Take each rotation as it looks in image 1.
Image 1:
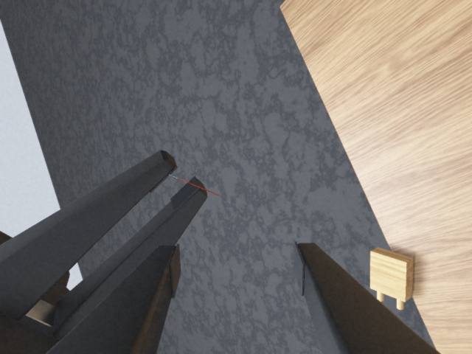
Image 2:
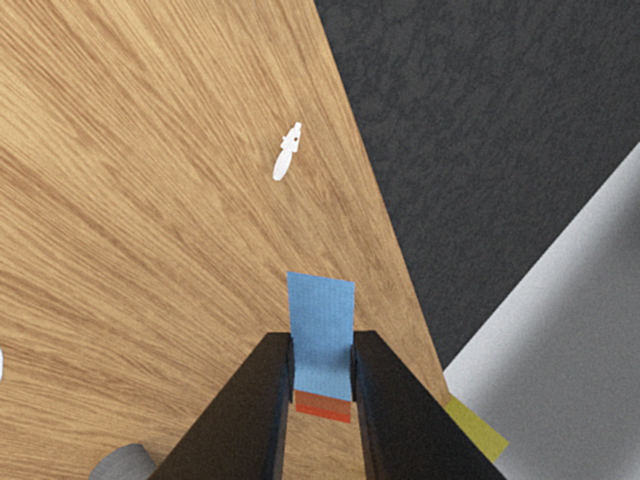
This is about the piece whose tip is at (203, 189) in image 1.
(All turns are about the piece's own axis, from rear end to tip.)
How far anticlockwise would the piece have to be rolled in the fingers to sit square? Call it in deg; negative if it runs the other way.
-16
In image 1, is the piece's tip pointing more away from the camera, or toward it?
Toward
